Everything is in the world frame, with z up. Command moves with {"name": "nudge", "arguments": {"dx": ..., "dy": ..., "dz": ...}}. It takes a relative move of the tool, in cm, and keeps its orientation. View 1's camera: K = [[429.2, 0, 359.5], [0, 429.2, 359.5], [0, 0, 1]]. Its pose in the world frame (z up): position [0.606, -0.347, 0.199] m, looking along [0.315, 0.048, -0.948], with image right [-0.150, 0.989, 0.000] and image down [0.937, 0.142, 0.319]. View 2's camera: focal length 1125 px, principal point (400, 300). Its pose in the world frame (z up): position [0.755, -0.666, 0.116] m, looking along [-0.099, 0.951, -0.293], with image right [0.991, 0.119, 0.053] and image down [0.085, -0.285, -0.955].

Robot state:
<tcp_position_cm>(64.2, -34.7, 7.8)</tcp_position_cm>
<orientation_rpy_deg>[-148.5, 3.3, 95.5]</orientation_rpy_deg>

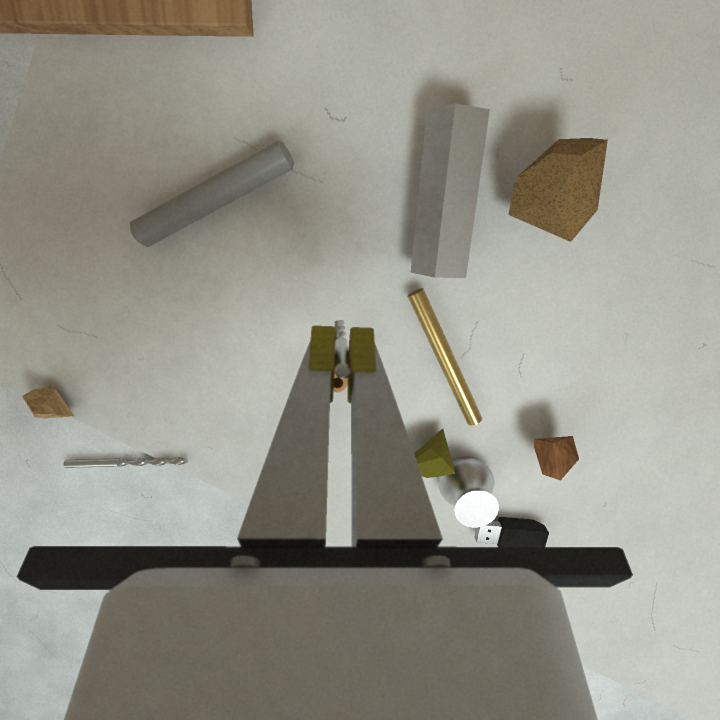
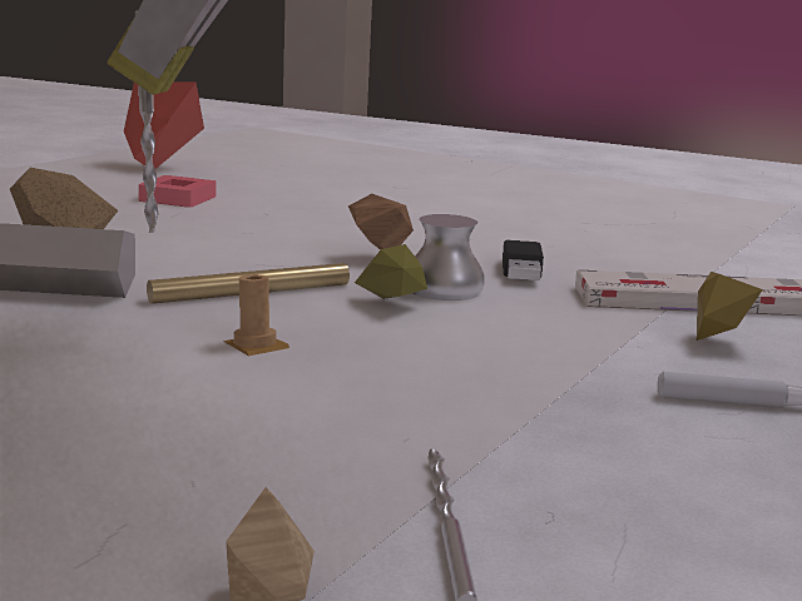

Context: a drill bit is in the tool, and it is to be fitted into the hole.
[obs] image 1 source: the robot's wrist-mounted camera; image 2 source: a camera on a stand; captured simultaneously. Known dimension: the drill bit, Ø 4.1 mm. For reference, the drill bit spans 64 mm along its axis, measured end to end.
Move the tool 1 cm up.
{"name": "nudge", "arguments": {"dx": 0.0, "dy": 0.0, "dz": 1.0}}
